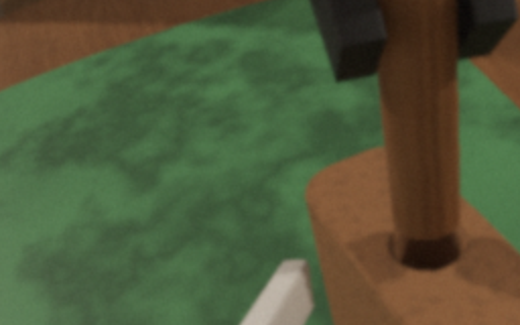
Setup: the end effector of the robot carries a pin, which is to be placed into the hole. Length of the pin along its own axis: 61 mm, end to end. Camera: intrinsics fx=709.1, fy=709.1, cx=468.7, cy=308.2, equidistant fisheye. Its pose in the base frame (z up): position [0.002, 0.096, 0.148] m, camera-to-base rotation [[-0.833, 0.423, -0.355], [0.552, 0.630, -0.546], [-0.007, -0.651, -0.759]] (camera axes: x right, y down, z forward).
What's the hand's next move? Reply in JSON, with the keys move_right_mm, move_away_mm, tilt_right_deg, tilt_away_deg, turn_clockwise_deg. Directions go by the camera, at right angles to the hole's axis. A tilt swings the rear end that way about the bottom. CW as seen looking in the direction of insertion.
{"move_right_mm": 0.0, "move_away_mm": -0.1, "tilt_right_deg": 0, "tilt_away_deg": 0, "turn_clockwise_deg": 0}
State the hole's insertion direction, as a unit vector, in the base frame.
[0.00, 0.00, -1.00]
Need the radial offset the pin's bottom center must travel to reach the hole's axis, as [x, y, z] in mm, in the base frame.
[0.1, 0.1, 0.0]
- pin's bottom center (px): (426, 216)
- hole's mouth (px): (428, 242)
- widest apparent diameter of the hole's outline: 69 px
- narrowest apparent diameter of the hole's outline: 48 px
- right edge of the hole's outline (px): (463, 239)
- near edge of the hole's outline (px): (429, 267)
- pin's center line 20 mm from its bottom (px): (420, 125)
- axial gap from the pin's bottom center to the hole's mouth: 6.3 mm
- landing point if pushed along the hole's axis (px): (428, 241)
